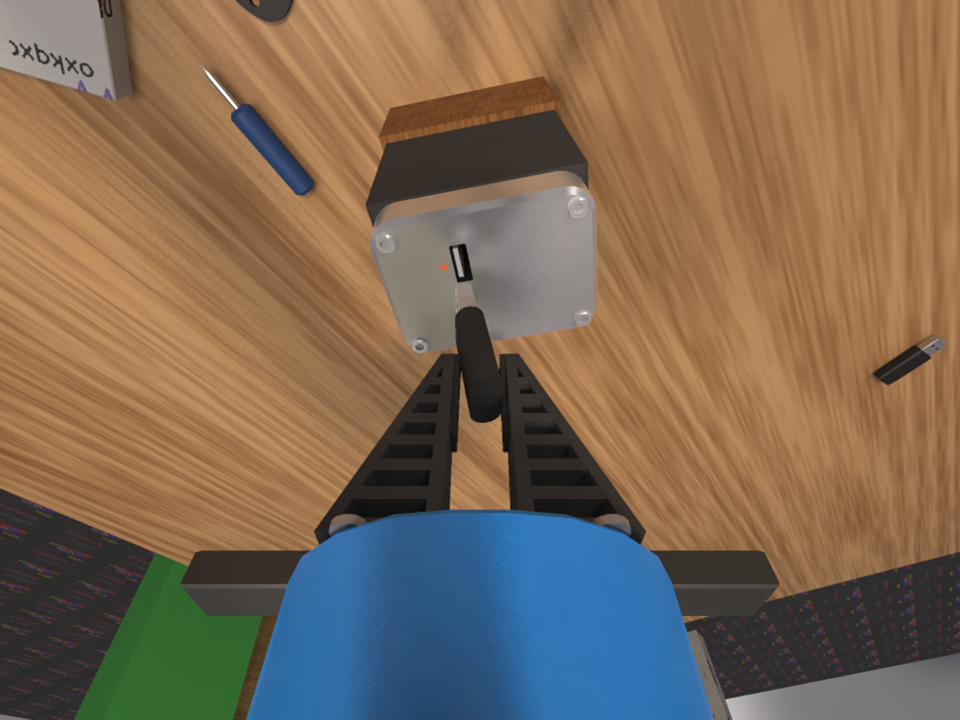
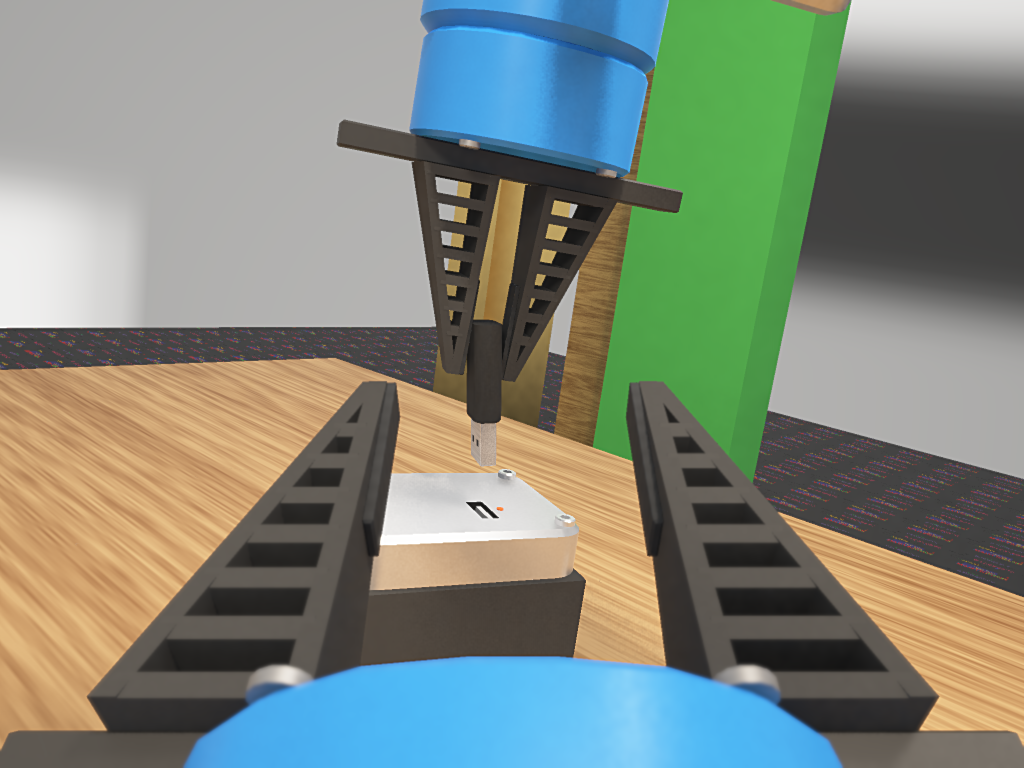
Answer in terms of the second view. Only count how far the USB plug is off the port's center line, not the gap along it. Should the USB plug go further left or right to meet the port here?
right

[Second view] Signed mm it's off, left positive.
1.6 mm

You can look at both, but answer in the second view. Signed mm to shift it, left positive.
-1.6 mm

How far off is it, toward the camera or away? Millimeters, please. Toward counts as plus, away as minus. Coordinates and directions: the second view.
-4.7 mm

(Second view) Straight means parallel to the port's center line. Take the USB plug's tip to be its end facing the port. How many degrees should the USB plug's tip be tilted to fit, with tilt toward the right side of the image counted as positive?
-7°

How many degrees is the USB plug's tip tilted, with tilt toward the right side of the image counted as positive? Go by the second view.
7°

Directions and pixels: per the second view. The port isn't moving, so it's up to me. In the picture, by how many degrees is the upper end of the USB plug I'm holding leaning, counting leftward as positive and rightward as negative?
7°
